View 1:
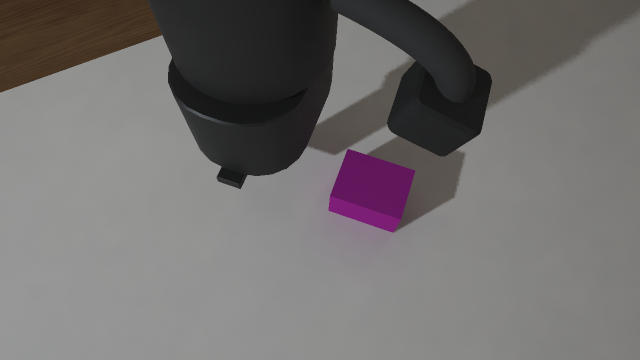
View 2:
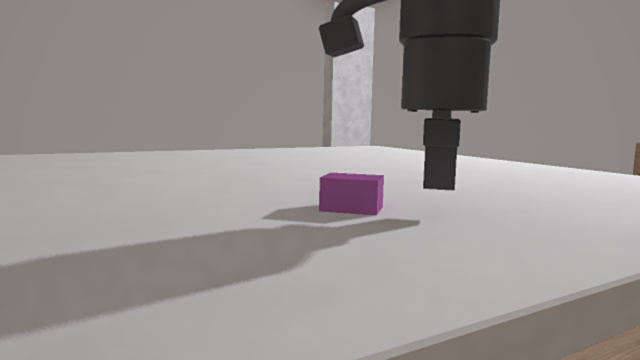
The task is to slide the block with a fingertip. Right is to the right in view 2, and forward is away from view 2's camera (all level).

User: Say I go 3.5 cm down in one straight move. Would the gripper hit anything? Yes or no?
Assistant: Yes
